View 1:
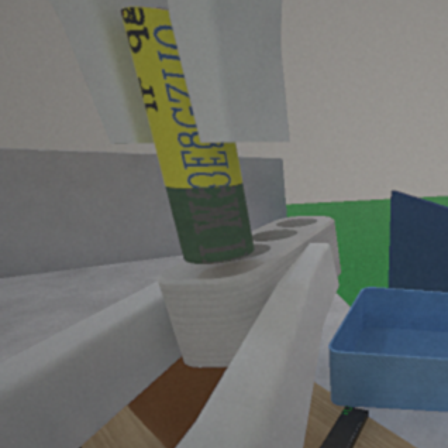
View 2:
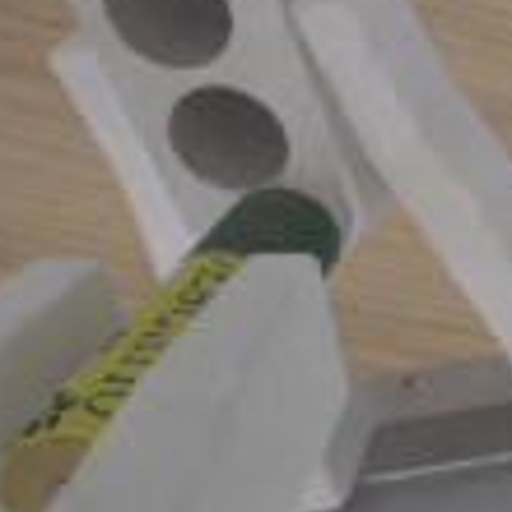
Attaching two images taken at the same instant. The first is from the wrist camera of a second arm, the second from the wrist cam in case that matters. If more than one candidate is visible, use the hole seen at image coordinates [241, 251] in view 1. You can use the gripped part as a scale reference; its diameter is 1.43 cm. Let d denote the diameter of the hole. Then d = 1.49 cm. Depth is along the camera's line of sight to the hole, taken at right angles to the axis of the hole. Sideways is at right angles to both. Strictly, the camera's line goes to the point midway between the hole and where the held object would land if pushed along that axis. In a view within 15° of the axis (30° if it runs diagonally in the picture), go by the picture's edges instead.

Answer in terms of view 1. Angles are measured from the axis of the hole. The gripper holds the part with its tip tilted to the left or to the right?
The tip is tilted to the left.

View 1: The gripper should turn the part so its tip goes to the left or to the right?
So the tip goes to the right.

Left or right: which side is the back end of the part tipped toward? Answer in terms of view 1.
Right

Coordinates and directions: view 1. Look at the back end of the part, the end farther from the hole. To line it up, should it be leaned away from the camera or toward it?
Away

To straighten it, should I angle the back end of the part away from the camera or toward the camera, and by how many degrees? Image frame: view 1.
Away from the camera, 2 degrees

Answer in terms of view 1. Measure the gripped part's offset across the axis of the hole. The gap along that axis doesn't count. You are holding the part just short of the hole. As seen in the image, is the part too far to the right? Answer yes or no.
No

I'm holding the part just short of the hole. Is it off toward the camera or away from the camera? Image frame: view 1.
It's off toward the camera.
